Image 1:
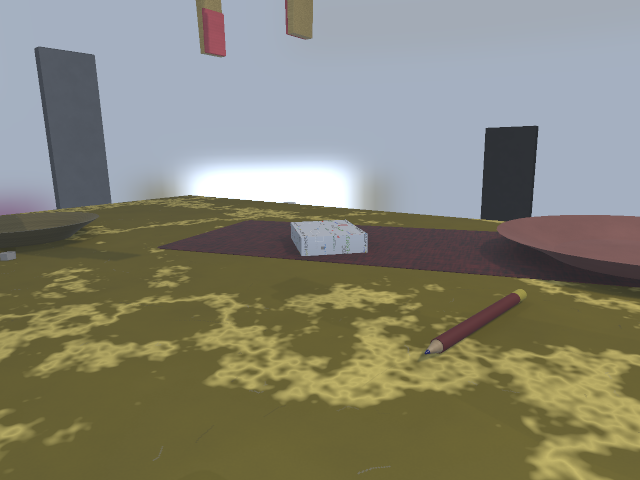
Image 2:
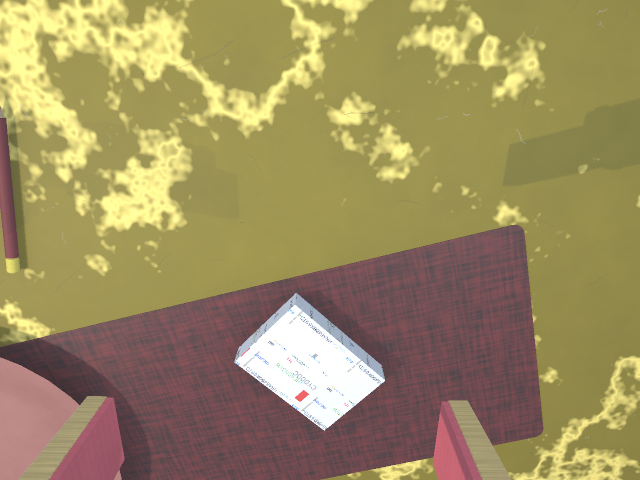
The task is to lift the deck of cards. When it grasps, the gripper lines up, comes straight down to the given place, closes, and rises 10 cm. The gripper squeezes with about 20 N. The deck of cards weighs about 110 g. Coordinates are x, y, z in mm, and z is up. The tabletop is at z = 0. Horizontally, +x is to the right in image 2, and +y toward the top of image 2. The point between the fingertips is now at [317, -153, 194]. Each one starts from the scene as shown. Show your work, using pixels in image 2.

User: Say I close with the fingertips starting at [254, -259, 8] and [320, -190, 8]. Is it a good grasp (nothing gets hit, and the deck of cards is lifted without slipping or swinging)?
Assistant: Open fingertips: [225, 358] and [305, 280]
Their height above the table: 8 mm
Way in: clear.
The fingers overlap it by 11 mm from their tips.
Width at the pads: 69 mm
Once gripped, the pads press on it head-on.
Weight: about 110 g
Center of mass: [310, 363], 47 mm horizontally from the middle of where it's gripped
The pads can hold that.
Answer: Yes.

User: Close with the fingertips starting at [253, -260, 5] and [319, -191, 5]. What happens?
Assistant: Open fingertips: [225, 356] and [304, 279]
Their height above the table: 5 mm
Way in: clear.
The fingers overlap it by 15 mm from their tips.
Width at the pads: 69 mm
Once gripped, the pads press on it head-on.
Weight: about 110 g
Center of mass: [310, 363], 48 mm horizontally from the middle of where it's gripped
The pads can hold that.
Answer: It's held firmly, and lifts cleanly.

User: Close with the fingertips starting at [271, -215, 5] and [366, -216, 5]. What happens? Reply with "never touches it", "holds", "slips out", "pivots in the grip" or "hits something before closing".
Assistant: Open fingertips: [243, 306] and [364, 308]
Their height above the table: 5 mm
Way in: clear.
The fingers overlap it by 15 mm from their tips.
They meet a corner or a slope.
That's too steep for friction to hold.
Answer: slips out
